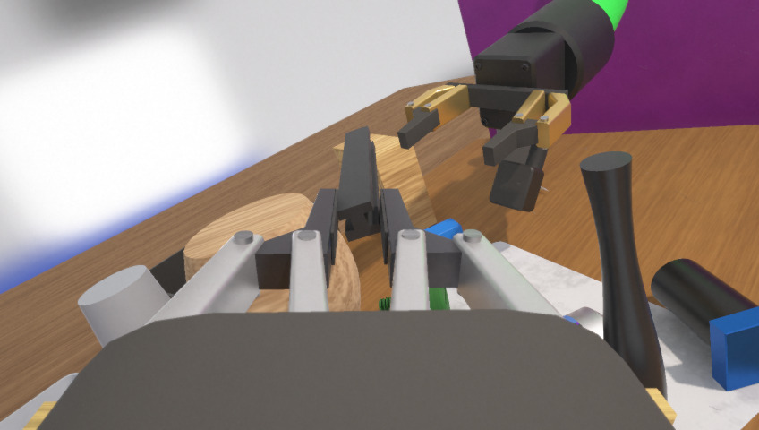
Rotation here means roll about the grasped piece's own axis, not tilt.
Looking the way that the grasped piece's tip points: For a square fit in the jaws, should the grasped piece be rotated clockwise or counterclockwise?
clockwise

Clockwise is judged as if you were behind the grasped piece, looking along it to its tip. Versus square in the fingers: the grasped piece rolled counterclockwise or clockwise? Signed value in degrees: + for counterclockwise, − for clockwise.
+19

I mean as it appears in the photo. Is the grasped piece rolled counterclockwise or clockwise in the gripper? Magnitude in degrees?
counterclockwise, 19°
